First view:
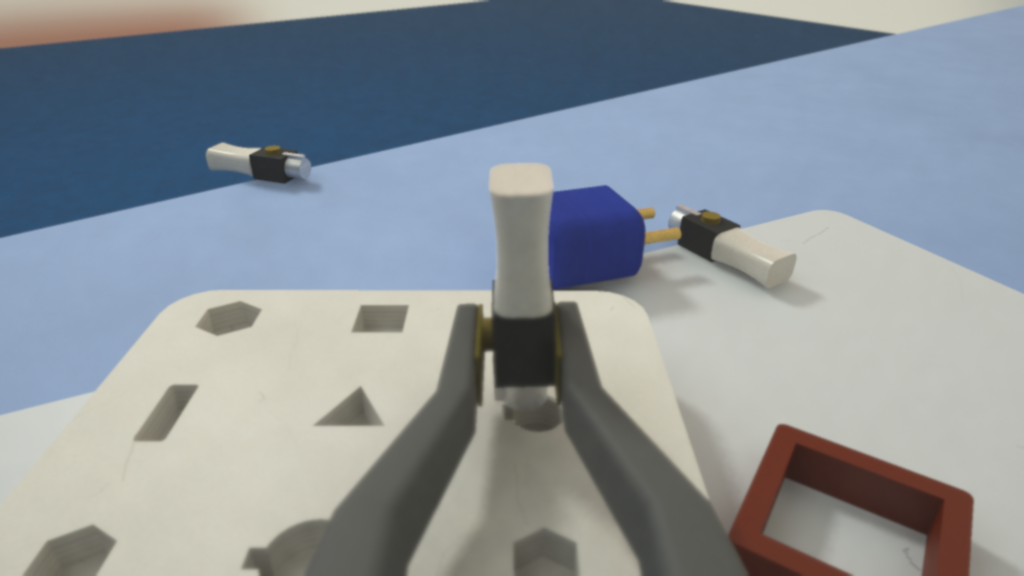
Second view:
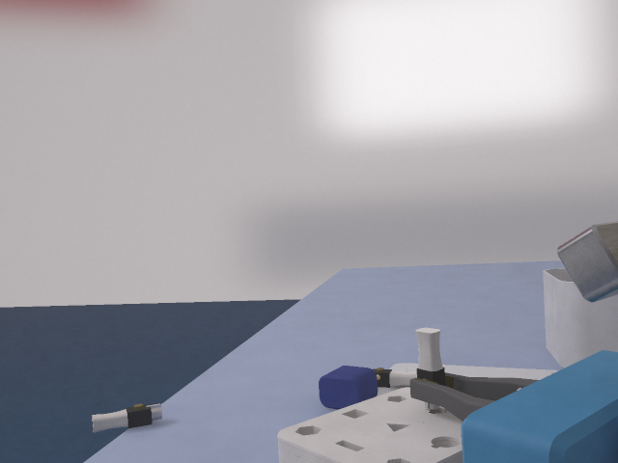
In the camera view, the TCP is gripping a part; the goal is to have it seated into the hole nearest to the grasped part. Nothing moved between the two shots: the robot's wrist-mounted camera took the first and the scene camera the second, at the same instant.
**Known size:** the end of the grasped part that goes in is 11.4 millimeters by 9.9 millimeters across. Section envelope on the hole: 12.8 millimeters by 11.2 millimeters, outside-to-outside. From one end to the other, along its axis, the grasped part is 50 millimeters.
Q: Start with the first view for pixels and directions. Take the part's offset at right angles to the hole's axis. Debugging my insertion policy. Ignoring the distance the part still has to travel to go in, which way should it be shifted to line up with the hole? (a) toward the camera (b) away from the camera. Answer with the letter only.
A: a
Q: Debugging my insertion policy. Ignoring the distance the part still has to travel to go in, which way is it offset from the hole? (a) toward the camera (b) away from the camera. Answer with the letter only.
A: b
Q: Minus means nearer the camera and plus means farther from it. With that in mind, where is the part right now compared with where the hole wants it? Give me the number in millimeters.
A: +2.0 mm
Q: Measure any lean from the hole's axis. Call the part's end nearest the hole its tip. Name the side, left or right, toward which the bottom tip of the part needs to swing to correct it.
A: left
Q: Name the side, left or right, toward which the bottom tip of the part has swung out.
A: right
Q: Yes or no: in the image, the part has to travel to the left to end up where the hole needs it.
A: No
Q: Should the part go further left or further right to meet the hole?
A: right
